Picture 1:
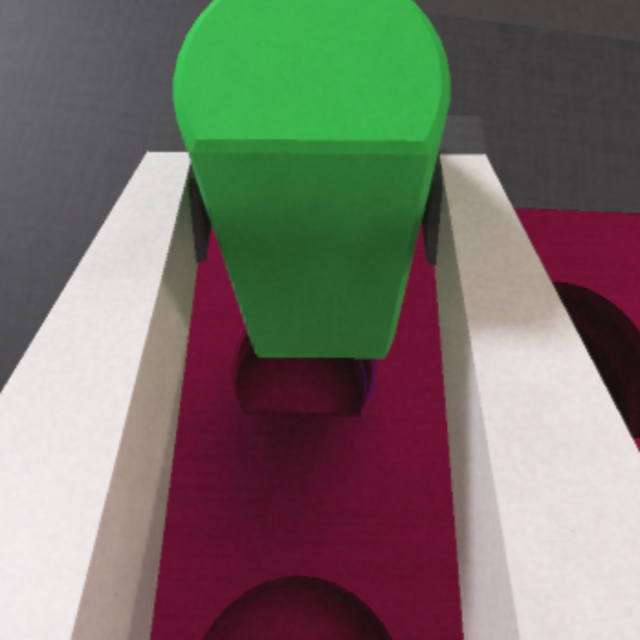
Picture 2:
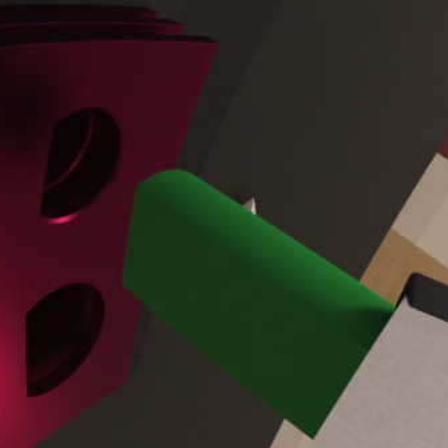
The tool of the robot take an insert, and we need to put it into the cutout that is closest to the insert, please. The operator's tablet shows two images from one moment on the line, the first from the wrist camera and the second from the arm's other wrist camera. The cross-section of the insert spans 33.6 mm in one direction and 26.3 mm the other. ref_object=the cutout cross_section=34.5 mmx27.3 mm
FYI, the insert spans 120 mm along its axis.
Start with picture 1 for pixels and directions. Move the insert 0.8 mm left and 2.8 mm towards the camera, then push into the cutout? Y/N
No. Swing the insert's back end 4° right and 6° away from the camera, pivoting on its tip. Then make that move, and guide it straight in.
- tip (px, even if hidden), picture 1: (322,313)
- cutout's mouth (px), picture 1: (304,367)
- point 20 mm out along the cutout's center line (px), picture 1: (310,344)
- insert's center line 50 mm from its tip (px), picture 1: (319,247)
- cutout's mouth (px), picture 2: (76,166)
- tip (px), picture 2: (154,227)
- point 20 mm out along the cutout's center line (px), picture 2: (114,198)
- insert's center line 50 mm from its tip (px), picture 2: (291,329)
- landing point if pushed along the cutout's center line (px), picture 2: (82,169)
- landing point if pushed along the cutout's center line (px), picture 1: (310,357)
